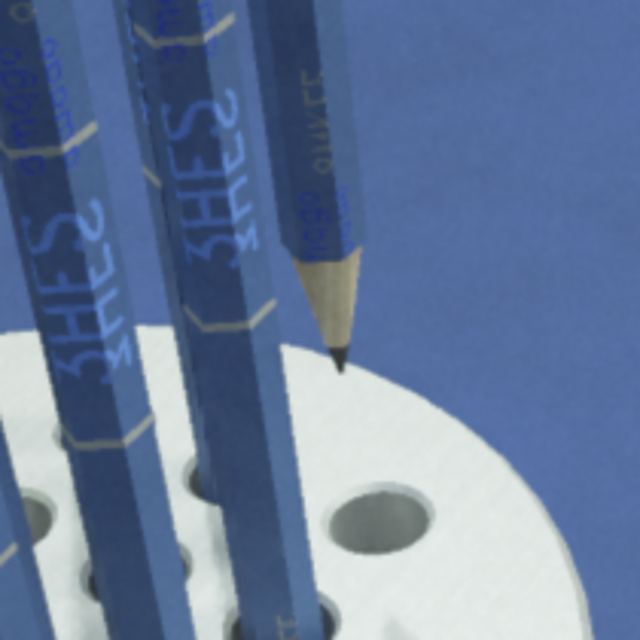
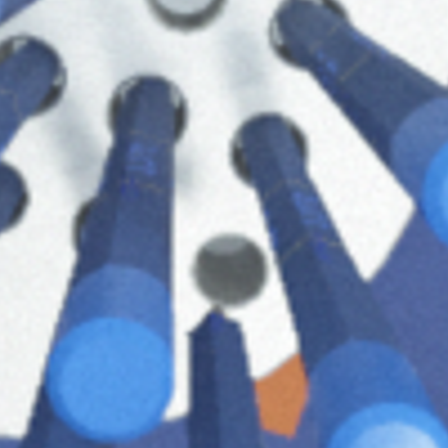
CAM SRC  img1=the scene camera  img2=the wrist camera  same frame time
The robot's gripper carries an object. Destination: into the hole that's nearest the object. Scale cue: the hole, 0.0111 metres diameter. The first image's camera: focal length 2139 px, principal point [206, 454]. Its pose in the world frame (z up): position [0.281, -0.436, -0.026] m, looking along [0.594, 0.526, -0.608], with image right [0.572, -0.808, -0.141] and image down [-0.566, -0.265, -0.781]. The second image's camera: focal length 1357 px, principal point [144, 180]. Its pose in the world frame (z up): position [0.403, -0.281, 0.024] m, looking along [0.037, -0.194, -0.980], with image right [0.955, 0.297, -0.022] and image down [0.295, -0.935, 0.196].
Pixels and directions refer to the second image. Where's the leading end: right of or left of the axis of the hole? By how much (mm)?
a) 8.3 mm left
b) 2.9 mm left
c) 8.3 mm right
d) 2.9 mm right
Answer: b
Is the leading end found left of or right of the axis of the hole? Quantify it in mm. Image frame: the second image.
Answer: left, 2.9 mm
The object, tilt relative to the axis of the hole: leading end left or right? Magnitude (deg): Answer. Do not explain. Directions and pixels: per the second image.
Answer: 0°
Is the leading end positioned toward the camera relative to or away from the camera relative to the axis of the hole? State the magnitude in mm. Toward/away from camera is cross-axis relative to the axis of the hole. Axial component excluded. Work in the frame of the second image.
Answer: toward, 1.4 mm
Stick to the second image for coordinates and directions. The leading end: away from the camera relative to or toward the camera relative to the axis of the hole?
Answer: toward
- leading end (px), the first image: [341, 372]
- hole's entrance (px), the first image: [377, 517]
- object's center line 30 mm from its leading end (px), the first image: [308, 115]
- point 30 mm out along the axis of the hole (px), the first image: [350, 291]
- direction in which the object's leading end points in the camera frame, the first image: [0.14, 0.78, 0.61]
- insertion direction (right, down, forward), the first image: [0.14, 0.78, 0.61]
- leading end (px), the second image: [213, 305]
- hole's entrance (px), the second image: [230, 270]
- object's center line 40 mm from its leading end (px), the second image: [224, 412]
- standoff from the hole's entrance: 22.0 mm
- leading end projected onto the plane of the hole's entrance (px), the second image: [209, 264]
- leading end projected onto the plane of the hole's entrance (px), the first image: [361, 535]
